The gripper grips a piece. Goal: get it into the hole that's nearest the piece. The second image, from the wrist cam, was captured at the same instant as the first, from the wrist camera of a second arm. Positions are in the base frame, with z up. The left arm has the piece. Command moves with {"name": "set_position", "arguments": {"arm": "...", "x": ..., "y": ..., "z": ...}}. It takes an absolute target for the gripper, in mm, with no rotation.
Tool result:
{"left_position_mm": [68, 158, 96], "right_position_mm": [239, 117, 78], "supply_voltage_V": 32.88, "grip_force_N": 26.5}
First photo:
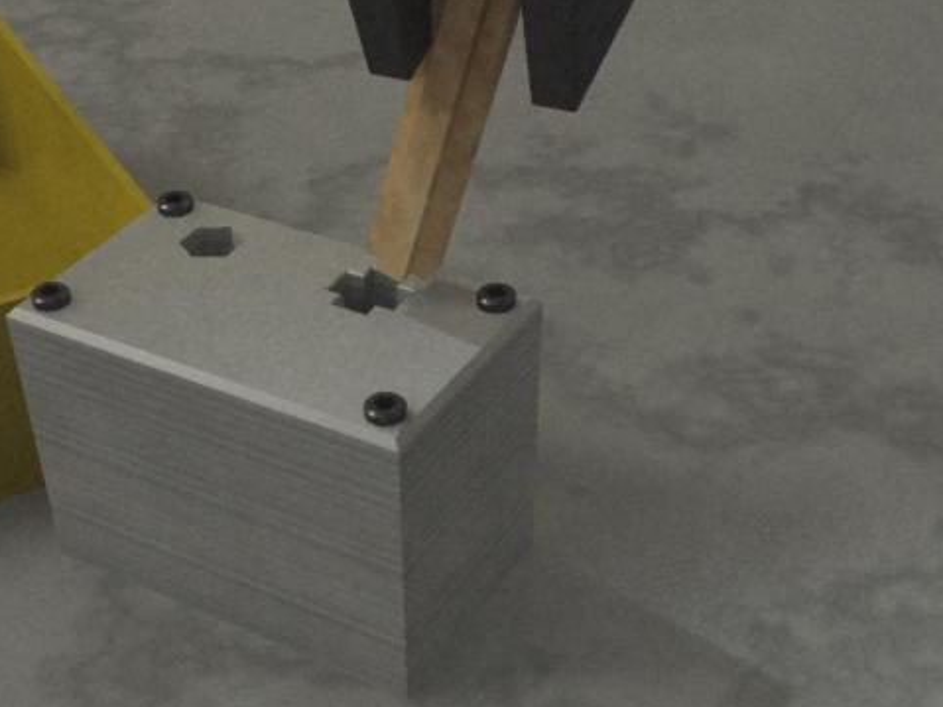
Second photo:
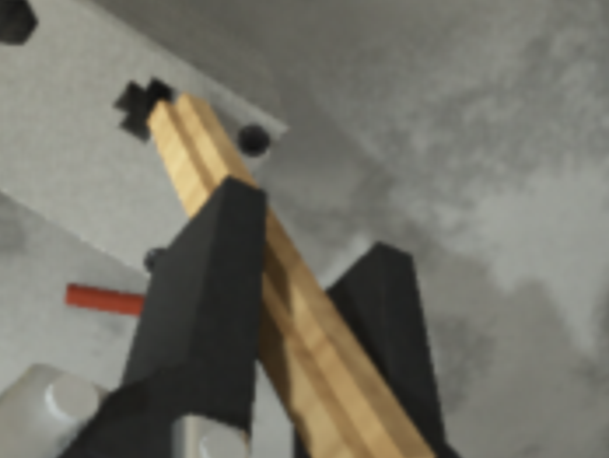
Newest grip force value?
26.5 N
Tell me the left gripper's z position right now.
96 mm
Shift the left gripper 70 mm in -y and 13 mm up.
{"name": "set_position", "arguments": {"arm": "left", "x": 68, "y": 88, "z": 109}}
